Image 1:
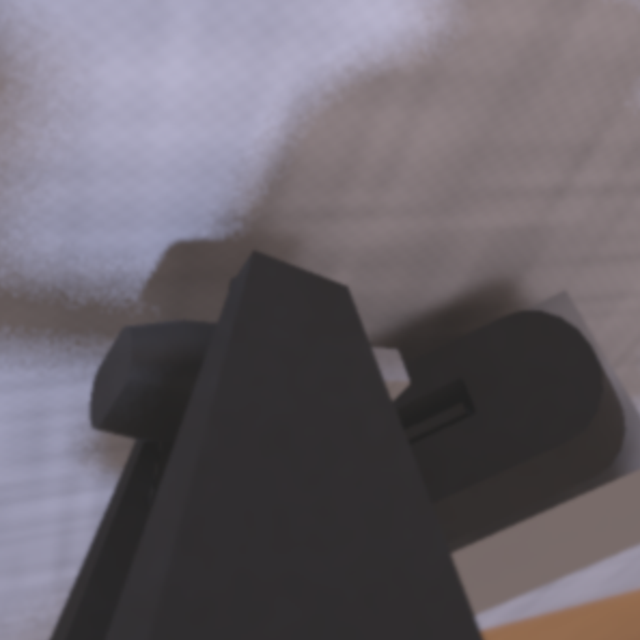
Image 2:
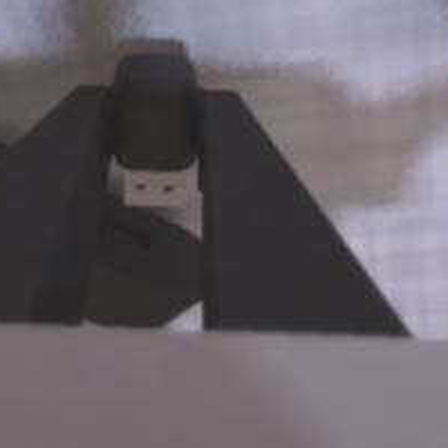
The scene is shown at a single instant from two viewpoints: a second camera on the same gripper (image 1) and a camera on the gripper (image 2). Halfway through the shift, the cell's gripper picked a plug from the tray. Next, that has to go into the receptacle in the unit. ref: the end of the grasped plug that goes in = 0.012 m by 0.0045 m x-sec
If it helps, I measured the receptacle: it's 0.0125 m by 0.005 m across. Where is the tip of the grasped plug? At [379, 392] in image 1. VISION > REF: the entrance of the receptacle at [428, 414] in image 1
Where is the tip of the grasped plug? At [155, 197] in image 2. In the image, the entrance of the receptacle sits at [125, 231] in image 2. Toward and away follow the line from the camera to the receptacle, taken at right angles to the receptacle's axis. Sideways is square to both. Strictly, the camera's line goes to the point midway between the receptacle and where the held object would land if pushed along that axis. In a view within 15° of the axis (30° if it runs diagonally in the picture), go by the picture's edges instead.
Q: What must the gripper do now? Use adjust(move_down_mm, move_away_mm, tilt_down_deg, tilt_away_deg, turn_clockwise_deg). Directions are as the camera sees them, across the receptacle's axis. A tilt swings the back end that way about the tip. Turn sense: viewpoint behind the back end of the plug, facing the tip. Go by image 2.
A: adjust(1.2, 1.6, 28, 19, 1)
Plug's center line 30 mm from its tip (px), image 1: [153, 380]
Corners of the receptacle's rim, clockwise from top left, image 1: [383, 414], [461, 377], [477, 413], [395, 451]
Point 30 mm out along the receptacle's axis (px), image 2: [210, 158]
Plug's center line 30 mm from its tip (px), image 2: [155, 86]
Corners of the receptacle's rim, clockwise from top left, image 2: [101, 210], [151, 232], [149, 252], [98, 230]
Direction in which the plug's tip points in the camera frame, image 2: [-0.03, 0.76, 0.65]
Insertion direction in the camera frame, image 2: [-0.58, 0.59, 0.56]
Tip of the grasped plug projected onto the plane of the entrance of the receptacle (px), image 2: [117, 230]
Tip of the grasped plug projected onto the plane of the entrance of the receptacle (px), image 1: [418, 424]

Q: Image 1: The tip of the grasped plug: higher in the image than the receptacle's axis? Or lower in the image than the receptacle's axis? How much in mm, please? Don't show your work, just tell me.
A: Lower, 1 mm

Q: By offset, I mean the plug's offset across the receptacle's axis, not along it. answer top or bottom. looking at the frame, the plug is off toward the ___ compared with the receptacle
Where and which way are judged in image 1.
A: bottom

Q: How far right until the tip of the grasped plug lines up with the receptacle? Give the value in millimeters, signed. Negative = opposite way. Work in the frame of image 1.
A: 2

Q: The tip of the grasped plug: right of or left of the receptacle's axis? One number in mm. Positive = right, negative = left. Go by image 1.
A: -2
